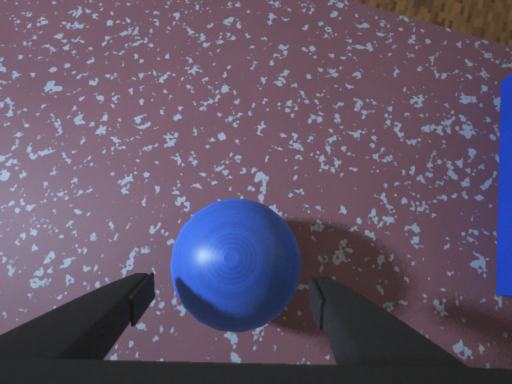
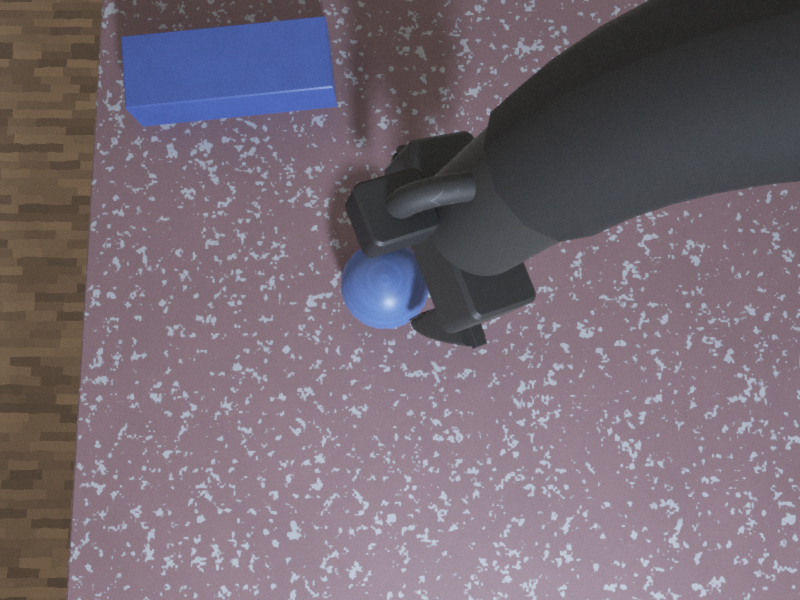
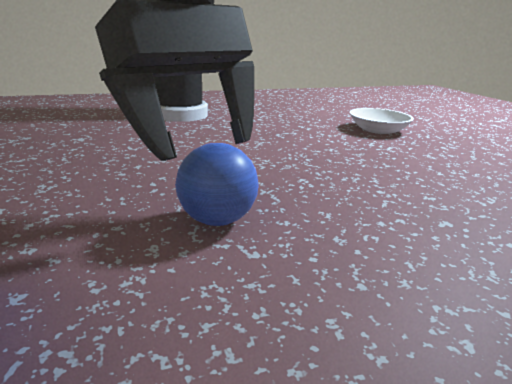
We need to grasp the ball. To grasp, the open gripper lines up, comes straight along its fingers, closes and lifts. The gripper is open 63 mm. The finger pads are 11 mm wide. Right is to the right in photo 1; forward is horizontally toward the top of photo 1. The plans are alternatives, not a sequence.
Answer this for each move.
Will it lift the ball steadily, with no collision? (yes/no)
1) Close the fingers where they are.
no
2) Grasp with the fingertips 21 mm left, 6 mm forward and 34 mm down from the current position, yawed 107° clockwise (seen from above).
no
